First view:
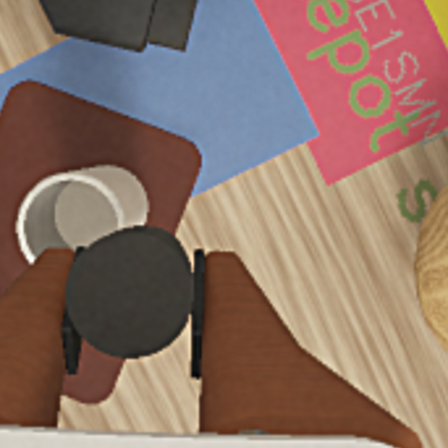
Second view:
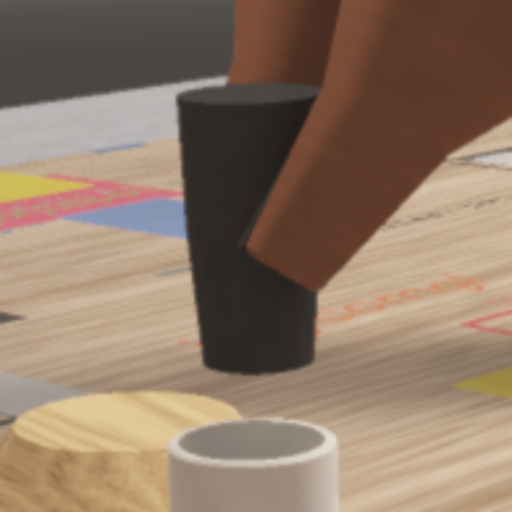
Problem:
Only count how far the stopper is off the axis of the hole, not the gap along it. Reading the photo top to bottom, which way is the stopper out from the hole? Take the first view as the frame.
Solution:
Toward the bottom

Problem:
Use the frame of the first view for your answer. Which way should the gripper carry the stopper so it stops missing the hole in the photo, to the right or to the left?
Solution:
It should carry it to the left.

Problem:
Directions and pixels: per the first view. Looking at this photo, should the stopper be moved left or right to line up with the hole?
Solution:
It should be moved left.
